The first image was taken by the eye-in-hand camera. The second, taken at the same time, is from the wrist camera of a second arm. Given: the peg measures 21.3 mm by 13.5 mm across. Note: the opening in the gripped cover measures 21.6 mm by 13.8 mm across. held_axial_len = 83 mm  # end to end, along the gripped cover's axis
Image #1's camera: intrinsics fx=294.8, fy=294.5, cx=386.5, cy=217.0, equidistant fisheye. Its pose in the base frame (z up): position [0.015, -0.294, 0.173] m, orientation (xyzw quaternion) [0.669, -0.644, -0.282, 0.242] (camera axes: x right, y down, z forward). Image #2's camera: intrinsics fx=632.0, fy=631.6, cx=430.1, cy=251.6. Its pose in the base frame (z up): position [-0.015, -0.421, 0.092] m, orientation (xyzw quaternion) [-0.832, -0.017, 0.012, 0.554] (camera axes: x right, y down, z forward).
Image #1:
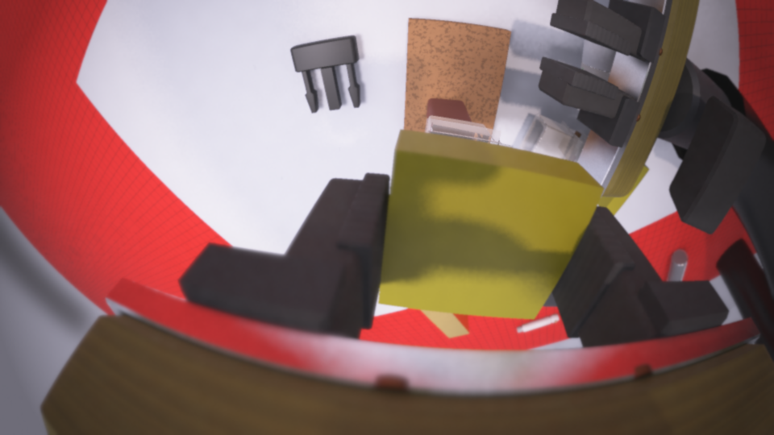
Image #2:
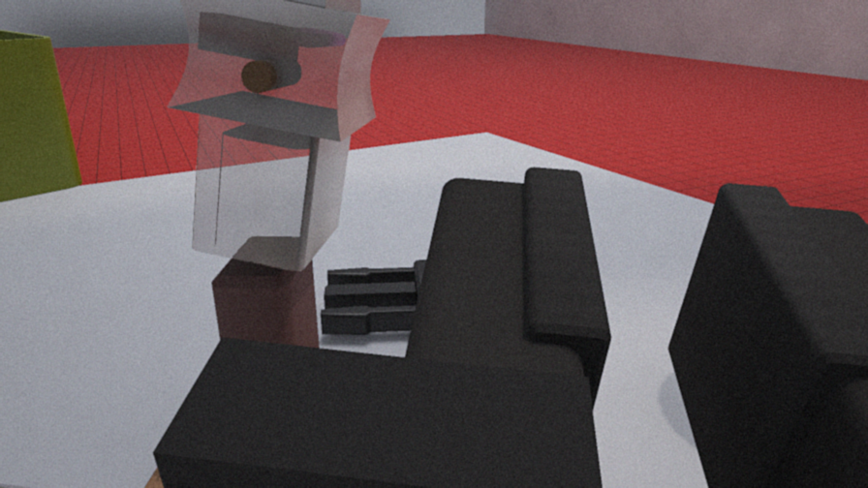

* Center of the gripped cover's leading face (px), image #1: (454, 138)
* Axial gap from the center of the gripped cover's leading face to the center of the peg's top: 3.4 mm
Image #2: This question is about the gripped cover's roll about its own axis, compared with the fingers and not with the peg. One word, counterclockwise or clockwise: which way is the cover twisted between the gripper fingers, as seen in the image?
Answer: clockwise
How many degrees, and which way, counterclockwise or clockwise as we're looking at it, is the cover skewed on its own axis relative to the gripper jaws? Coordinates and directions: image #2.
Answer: 3 degrees clockwise
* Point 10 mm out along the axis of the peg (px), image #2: (257, 201)
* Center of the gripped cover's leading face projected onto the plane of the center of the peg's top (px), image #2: (274, 254)
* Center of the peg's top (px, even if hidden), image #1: (452, 138)
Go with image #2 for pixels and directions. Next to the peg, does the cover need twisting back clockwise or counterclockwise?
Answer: counterclockwise
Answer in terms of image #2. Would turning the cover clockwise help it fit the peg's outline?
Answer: No.
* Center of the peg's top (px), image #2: (263, 254)
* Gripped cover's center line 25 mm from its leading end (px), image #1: (459, 157)
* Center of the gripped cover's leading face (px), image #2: (272, 237)
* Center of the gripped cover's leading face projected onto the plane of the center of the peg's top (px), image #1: (453, 134)
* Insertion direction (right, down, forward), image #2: [0.00, 0.92, 0.39]
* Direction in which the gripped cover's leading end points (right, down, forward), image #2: [-0.18, 0.92, 0.34]
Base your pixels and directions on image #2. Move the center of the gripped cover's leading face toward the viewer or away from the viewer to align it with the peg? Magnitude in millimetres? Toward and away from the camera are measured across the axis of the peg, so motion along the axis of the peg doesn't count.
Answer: Away, 0.5 mm
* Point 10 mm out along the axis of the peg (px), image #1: (455, 148)
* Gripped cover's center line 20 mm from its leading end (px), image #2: (283, 125)
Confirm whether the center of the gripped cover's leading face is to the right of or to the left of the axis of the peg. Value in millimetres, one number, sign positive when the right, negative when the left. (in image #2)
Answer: 1.8
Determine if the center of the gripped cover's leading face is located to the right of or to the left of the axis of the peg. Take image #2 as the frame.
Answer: Right
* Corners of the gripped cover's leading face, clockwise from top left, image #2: (188, 250), (248, 207), (339, 226), (301, 273)
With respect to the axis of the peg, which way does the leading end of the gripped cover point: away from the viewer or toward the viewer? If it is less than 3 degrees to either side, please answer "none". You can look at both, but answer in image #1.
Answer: Away
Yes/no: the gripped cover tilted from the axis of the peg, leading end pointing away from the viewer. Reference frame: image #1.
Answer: Yes
